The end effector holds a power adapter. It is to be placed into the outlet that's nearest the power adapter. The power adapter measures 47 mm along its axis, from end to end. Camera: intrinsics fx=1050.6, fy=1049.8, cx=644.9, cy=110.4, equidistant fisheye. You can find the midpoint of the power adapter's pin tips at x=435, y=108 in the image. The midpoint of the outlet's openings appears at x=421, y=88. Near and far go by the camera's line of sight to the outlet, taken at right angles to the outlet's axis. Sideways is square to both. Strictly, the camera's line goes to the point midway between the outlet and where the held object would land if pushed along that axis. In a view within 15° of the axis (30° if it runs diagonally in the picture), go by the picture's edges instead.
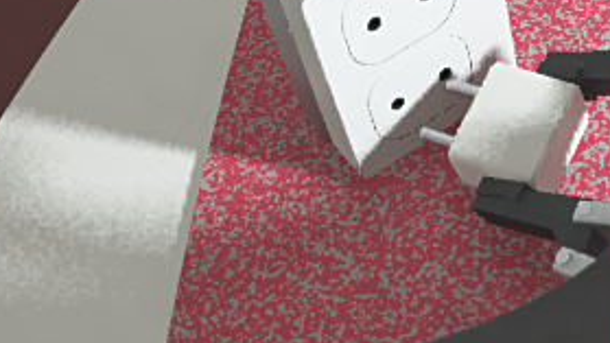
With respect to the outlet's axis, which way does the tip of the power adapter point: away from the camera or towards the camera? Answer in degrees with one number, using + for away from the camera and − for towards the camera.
-10
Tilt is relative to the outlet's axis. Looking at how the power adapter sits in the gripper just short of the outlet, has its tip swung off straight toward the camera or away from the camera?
Its tip has swung 10° toward the camera.
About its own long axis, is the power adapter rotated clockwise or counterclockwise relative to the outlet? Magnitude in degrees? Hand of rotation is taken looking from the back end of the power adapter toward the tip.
counterclockwise, 13°
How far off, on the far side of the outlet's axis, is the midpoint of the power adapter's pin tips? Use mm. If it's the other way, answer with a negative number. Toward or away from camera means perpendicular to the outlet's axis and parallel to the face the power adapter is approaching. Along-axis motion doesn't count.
4.8
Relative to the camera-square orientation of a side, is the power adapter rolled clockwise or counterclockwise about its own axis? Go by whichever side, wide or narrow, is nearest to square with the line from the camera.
clockwise
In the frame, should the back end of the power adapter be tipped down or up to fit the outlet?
down
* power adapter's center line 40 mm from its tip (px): x=543, y=142
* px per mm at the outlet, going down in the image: 3.1
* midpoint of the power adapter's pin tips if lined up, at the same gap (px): x=431, y=98
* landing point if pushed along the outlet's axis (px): x=425, y=98
